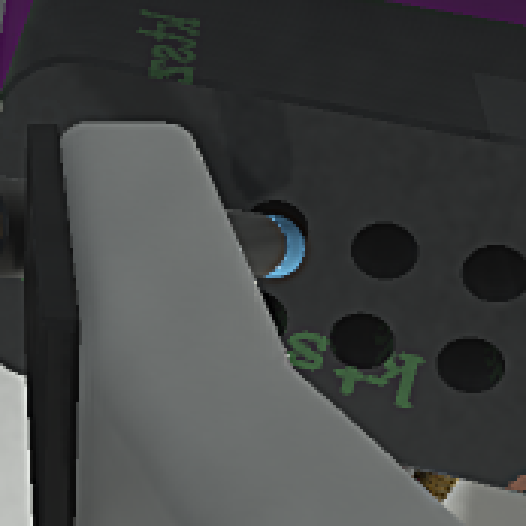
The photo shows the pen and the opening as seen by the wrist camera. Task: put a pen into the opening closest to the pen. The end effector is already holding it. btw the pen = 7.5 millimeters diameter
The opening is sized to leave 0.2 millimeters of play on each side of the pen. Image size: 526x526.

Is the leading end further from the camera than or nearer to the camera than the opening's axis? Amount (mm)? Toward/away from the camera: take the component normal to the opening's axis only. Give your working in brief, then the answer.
Leading end at [274, 246], opening at [275, 228]
Gap along the axis ≈ 2.8 mm
Pushed straight in, it lands at [274, 235]
Its miss has a component of 7.2 px further from the camera
Scale that way ≈ 7.22 px/mm
Offset = 7.2 / 7.22 = 1.0 mm
So: Further, 1.0 mm

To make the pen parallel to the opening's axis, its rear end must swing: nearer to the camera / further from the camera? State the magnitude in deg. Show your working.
Leading end at [274, 246]
50 mm back along its center line: [166, 238]
If it were straight, that would be at [277, 486]
The difference has a component of 205.5 px nearer to the camera
At about 8.99 px/mm, that's 205.5 / 8.99 = 22.9 mm
Its rear end leans asin(22.9 / 50) = 27° that way, so its leading end points further from the camera
So: Further, 27 degrees

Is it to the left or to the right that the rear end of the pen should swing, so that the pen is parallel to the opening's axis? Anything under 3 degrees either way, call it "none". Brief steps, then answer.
Leading end at [274, 246]
50 mm back along its center line: [166, 238]
If it were straight, that would be at [277, 486]
The difference has a component of 108.6 px to the left
At about 10.61 px/mm, that's 108.6 / 10.61 = 10.2 mm
Its rear end leans asin(10.2 / 50) = 12° that way, so its leading end points to the right
So: Right
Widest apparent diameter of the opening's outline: 66 px
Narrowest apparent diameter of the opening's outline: 56 px
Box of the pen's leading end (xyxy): [252, 223, 297, 268]
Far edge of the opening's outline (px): [276, 256]
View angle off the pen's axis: 12 degrees
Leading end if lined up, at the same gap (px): [275, 239]
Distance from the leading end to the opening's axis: 1.0 mm
